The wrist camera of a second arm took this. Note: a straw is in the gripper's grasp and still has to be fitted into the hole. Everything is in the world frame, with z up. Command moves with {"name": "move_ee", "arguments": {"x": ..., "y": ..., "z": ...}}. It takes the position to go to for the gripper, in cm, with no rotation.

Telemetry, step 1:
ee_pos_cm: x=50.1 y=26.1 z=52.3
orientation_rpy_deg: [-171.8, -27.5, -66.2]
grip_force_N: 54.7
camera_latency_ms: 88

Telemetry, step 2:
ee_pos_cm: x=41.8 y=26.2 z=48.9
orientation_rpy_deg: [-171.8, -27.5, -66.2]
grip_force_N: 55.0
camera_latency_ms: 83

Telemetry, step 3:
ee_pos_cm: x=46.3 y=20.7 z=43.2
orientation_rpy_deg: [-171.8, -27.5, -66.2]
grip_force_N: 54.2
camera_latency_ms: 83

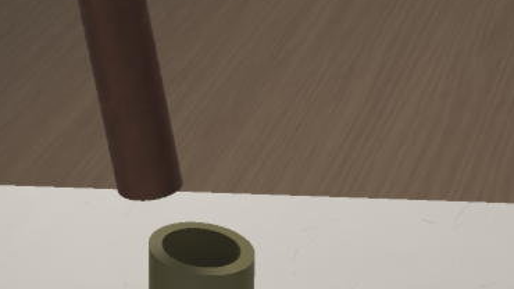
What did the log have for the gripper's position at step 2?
x=41.8 y=26.2 z=48.9
